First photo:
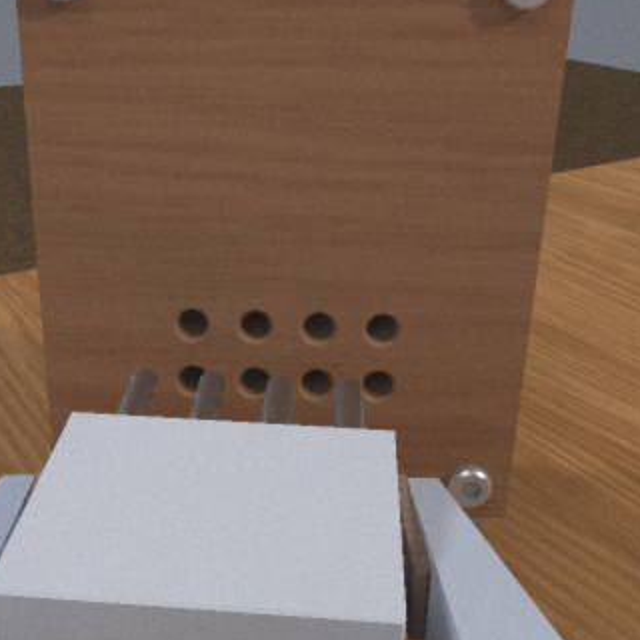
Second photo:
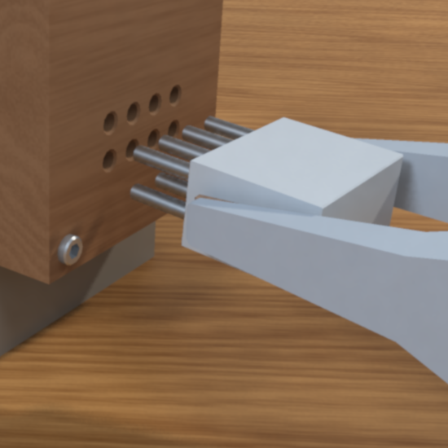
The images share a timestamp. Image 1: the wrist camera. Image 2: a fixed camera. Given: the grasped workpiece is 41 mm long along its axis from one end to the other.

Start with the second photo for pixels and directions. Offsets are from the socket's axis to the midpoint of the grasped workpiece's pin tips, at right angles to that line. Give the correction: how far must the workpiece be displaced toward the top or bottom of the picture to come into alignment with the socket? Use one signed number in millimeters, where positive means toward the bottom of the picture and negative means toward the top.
-4 mm

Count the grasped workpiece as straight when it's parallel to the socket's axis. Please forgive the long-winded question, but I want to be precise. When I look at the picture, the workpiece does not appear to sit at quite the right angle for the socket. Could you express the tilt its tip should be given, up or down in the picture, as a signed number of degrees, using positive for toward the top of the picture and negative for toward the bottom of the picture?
-4°

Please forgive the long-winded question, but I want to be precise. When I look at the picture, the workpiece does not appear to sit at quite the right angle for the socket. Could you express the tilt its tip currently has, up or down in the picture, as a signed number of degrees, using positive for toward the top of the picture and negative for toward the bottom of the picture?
+4°

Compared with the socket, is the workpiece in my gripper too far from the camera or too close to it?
It's too close to the camera.

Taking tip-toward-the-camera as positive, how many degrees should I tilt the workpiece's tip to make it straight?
2 degrees

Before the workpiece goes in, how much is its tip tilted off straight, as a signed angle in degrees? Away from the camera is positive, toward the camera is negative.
+2°
